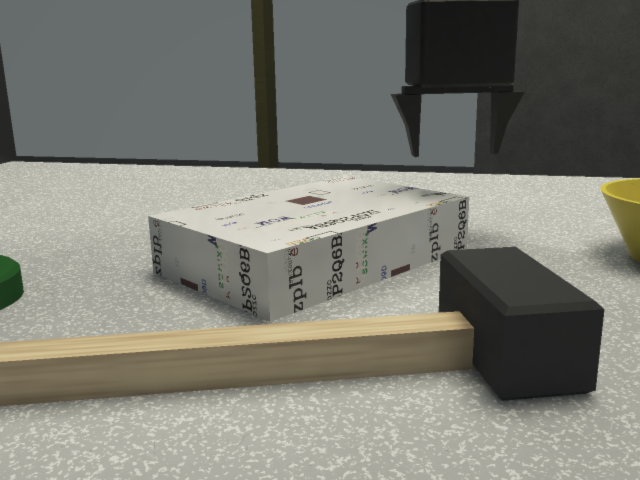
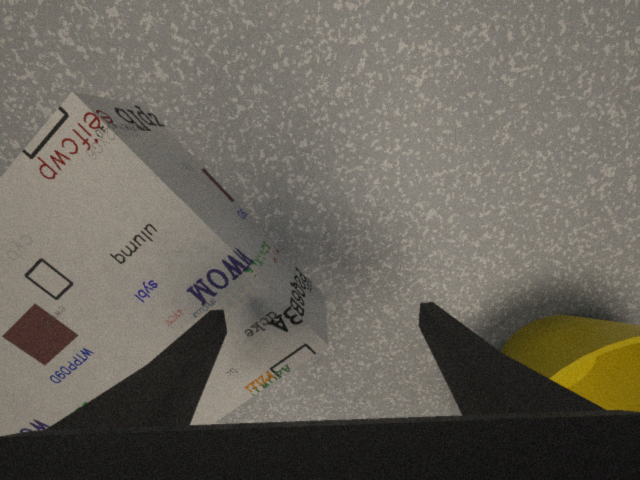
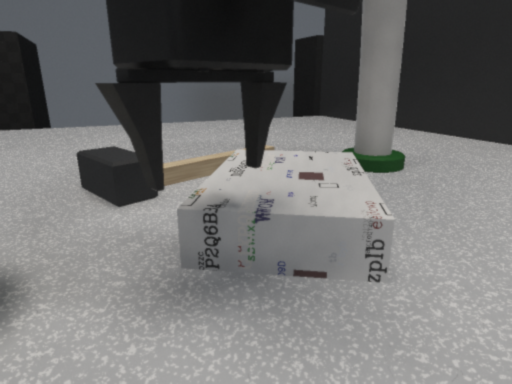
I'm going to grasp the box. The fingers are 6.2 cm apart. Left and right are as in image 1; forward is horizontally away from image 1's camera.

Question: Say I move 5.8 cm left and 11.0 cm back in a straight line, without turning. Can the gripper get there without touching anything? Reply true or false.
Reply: true
